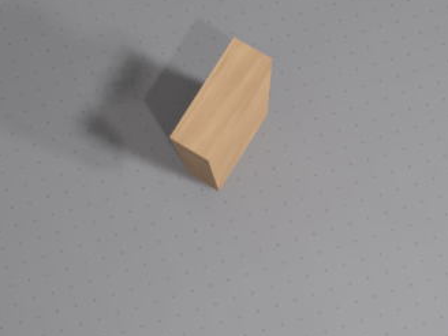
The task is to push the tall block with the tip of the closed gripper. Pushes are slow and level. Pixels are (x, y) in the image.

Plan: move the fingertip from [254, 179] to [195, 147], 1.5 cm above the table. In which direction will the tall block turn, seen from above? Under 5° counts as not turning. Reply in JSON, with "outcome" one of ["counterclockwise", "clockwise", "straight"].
{"outcome": "clockwise"}
